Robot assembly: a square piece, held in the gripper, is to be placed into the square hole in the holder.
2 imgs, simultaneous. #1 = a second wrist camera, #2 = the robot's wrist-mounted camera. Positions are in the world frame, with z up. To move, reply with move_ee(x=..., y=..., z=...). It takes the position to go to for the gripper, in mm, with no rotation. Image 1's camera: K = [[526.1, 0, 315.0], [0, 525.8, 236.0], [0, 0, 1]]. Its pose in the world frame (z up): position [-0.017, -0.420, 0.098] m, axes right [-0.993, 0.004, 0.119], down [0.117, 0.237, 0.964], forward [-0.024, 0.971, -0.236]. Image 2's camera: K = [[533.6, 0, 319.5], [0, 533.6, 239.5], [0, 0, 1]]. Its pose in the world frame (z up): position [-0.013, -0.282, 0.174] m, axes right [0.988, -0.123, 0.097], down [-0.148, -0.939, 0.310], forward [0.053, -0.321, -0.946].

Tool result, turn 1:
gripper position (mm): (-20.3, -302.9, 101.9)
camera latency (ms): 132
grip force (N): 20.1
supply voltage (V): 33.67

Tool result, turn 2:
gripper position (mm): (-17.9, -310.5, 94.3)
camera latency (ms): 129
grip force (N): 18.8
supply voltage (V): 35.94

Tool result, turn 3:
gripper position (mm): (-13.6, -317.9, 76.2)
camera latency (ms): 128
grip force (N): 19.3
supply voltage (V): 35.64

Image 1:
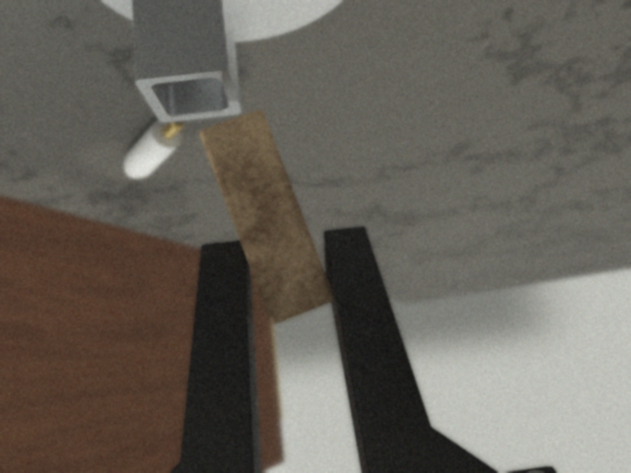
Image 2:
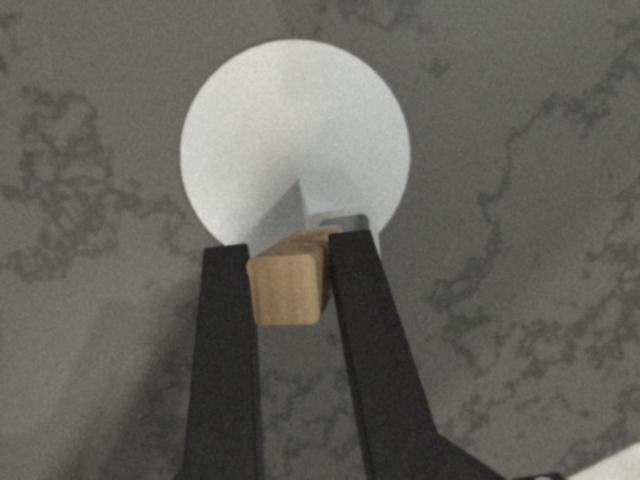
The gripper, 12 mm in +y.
move_ee(x=-13.6, y=-305.9, z=76.2)
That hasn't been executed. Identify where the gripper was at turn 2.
(-17.9, -310.5, 94.3)
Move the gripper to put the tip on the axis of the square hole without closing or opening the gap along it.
move_ee(x=-6.2, y=-318.0, z=76.2)
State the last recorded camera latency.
128 ms
